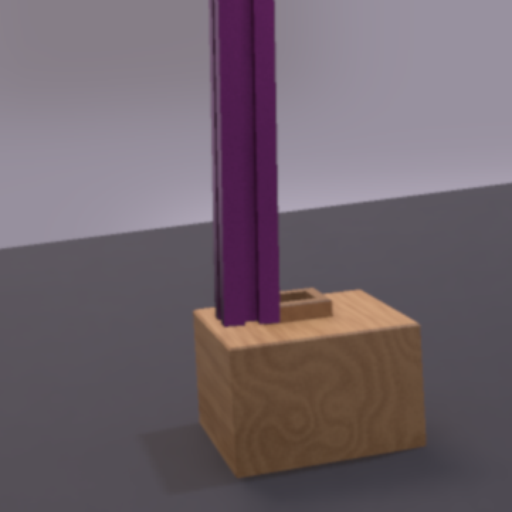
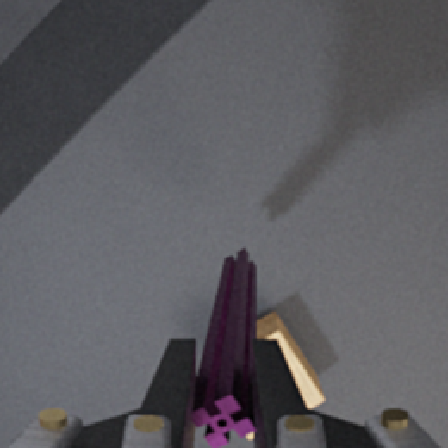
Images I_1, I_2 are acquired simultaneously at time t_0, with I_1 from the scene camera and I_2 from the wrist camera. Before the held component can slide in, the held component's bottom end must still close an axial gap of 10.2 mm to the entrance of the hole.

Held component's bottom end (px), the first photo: x=247, y=319
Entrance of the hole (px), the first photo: x=289, y=297
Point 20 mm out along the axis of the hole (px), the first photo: x=284, y=212
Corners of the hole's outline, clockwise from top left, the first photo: x=262, y=295, x=305, y=290, x=317, y=298, x=272, y=303
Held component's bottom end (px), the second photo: x=240, y=263
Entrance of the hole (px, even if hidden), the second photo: x=271, y=395
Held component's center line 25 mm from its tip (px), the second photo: x=238, y=280
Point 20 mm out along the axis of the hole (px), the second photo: x=273, y=416
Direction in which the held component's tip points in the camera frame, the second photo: [0.06, -0.03, 1.00]
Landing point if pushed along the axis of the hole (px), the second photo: x=240, y=257
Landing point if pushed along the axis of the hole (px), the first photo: x=250, y=375

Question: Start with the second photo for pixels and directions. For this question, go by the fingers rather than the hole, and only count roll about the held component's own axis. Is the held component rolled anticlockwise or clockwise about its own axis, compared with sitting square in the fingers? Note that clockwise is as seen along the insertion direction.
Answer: Anticlockwise

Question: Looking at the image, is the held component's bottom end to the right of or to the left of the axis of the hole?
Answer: Left

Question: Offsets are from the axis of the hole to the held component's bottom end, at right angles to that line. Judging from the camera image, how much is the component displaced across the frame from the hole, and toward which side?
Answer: 7.9 mm toward the left

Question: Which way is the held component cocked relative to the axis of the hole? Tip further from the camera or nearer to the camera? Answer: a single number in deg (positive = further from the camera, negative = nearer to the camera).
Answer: -1

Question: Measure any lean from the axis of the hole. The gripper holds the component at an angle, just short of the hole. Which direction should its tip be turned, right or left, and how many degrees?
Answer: Left, 2 degrees

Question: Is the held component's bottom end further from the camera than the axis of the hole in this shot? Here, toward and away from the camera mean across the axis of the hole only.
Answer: No

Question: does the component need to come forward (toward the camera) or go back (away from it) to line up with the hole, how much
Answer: back, 69.9 mm
